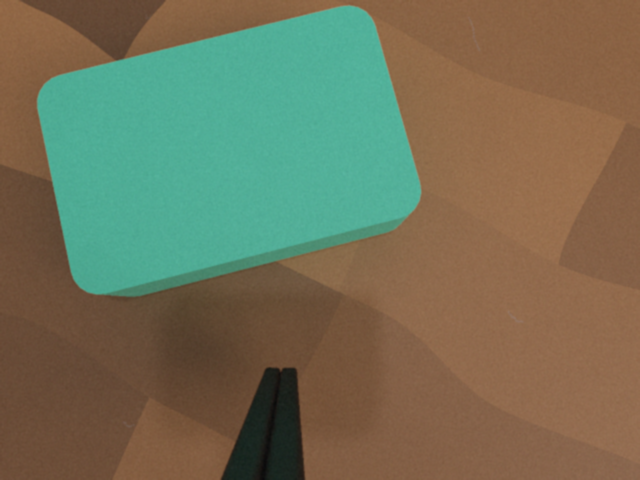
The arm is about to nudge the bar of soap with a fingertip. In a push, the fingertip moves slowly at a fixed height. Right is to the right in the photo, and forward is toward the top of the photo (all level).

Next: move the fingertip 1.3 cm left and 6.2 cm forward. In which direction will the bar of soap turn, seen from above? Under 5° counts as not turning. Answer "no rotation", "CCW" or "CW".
no rotation

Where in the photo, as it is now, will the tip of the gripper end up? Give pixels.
(234, 160)
